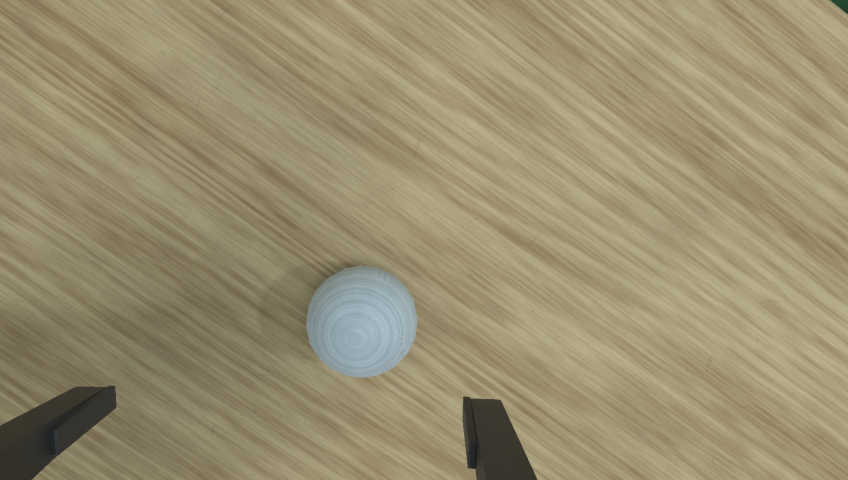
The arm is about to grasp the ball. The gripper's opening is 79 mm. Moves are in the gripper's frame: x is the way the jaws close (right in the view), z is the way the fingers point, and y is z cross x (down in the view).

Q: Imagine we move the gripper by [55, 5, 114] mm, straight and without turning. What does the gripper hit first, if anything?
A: The ball

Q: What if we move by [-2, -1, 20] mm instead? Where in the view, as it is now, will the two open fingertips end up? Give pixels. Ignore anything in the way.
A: [147, 359] and [449, 368]

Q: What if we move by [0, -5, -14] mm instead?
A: [80, 399] and [466, 412]

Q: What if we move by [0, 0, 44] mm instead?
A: [193, 335] and [455, 343]

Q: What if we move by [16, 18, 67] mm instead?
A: [267, 364] and [497, 371]

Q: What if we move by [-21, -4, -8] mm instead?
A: [1, 388] and [367, 400]

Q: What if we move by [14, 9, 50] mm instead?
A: [248, 359] and [499, 367]

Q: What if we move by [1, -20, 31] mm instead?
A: [177, 279] and [464, 288]

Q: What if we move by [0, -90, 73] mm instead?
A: [219, 41] and [461, 47]
